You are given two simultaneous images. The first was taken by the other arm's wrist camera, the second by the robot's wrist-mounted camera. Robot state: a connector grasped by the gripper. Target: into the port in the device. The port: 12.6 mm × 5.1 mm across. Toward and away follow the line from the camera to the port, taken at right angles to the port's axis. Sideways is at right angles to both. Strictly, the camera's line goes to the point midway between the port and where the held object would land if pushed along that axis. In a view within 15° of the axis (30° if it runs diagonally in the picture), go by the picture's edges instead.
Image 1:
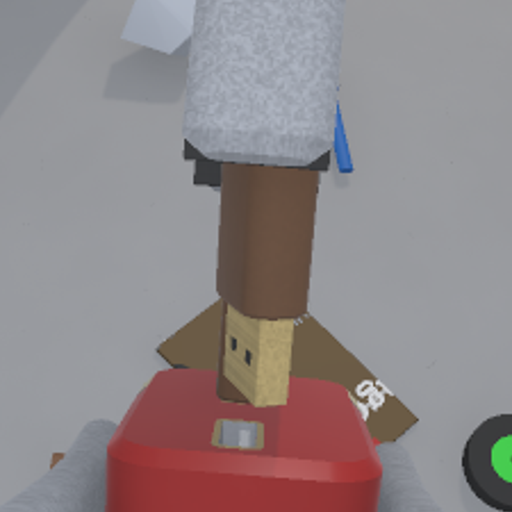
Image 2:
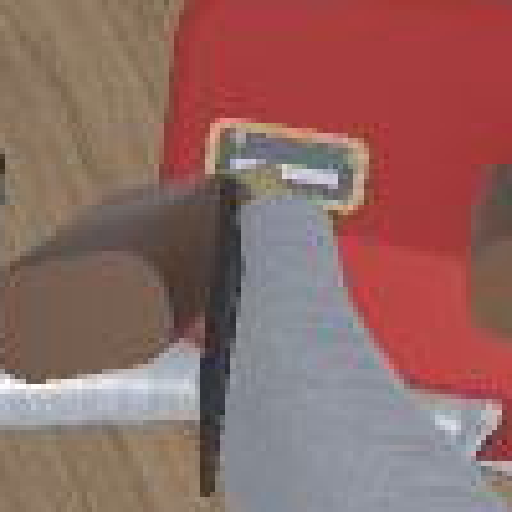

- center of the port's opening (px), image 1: (238, 433)
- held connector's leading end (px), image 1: (254, 389)
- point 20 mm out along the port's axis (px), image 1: (249, 292)
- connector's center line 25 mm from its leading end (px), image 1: (266, 204)
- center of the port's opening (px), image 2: (285, 164)
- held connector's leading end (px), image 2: (221, 197)
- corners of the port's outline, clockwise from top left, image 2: (220, 127), (358, 148), (350, 202), (214, 180)
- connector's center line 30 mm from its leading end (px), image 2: (101, 295)
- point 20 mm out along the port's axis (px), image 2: (256, 230)
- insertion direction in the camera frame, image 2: [0.22, -0.40, 0.89]
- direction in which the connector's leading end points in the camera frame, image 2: [0.37, -0.35, 0.86]
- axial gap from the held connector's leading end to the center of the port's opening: 7.6 mm
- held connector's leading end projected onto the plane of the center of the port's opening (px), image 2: (234, 174)
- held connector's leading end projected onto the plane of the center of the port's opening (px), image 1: (249, 443)

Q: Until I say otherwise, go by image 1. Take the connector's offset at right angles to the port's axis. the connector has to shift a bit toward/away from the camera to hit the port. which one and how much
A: away, 4.6 mm

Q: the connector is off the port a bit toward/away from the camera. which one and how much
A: toward, 4.6 mm

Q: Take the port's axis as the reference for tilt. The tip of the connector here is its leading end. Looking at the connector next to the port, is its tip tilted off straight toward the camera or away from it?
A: Its tip is tilted off away from the camera.

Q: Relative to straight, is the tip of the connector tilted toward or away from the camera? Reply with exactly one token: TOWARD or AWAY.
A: AWAY

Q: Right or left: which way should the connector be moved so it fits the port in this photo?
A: left

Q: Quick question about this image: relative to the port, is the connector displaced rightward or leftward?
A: It's displaced rightward.

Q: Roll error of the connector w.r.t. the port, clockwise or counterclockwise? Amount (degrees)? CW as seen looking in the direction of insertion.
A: counterclockwise, 23.1 degrees

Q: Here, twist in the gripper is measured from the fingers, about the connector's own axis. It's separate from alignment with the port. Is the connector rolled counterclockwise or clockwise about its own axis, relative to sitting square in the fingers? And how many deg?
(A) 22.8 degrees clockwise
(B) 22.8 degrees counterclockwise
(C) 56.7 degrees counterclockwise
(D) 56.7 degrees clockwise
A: B

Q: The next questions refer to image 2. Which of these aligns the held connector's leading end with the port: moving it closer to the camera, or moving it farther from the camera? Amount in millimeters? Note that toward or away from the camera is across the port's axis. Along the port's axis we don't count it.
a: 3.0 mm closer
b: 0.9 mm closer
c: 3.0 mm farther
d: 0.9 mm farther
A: a

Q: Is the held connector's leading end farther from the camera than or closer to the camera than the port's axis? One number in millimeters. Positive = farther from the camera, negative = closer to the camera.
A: 3.0
